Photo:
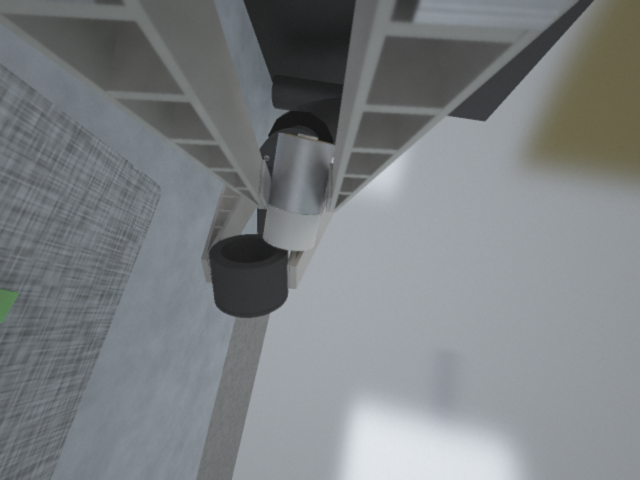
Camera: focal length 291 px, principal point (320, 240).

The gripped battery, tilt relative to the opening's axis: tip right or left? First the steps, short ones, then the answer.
Tip at (288, 240)
50 mm back along its center line: (307, 138)
If it were straight, that would be at (289, 136)
The difference has a component of 18.7 px right
At about 2.26 px/mm, that's 18.7 / 2.26 = 8.3 mm
Its tail end leans asin(8.3 / 50) = 10° that way, so its tip points left
So: left

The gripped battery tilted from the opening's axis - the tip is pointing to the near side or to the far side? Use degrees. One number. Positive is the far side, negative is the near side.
-4
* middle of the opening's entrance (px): (249, 249)
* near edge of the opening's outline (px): (248, 262)
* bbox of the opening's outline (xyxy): [220, 237, 277, 262]
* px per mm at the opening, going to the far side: 0.9
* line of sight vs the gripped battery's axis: 70°
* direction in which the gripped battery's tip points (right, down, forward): [-0.20, 0.92, 0.32]
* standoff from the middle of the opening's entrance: 5.1 mm
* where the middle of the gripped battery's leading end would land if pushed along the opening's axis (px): (288, 249)
